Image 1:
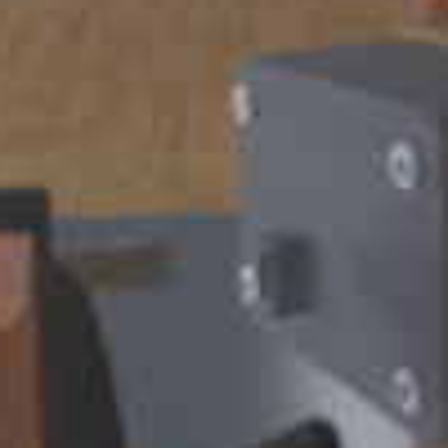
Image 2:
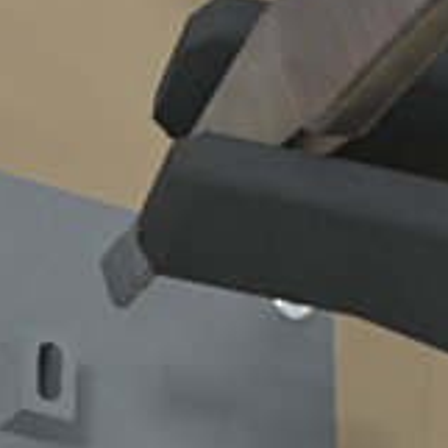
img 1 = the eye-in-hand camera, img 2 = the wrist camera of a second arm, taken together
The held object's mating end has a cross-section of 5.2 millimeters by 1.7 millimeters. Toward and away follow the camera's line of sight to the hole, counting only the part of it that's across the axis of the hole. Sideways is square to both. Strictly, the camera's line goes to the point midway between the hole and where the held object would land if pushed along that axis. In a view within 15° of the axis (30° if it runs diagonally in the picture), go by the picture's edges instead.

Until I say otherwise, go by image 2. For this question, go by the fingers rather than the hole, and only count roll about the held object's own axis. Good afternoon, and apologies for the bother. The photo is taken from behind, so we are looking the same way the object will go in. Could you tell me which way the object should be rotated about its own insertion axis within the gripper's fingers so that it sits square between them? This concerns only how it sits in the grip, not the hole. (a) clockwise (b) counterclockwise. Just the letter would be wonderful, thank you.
a
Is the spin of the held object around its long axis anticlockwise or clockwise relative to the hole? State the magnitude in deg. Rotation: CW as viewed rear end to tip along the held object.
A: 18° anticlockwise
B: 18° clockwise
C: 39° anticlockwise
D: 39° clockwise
A
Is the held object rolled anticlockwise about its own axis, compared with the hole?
Yes
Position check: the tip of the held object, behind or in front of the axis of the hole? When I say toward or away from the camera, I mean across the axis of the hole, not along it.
Behind
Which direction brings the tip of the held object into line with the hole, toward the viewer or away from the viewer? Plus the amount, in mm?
Toward, 2.7 mm
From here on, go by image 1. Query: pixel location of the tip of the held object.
(168, 262)
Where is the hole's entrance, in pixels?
(263, 276)
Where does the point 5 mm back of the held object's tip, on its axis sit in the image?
(124, 266)
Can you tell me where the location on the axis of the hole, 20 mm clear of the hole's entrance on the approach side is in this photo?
(93, 301)
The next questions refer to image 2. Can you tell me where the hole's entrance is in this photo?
(49, 371)
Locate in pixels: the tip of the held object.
(113, 282)
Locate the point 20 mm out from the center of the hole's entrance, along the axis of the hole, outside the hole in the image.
(164, 268)
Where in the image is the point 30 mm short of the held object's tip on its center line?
(314, 70)
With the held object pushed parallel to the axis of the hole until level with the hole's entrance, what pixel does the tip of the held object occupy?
(52, 339)
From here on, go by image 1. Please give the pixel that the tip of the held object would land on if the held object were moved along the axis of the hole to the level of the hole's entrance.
(263, 248)
